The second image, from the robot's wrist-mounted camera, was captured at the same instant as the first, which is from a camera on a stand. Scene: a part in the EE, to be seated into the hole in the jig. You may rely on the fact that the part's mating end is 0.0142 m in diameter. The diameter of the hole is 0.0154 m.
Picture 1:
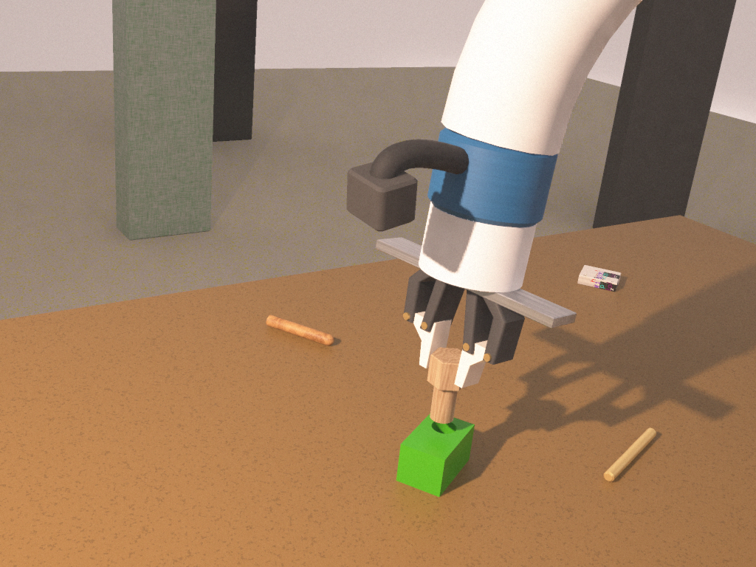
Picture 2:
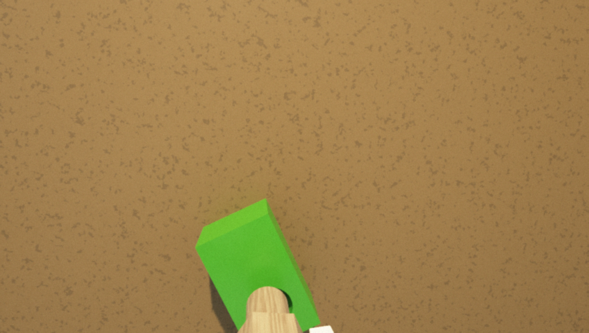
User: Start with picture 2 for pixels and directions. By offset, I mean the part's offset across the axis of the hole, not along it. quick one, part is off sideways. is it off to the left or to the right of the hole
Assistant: to the left

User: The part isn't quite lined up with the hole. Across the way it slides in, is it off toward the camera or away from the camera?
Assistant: toward
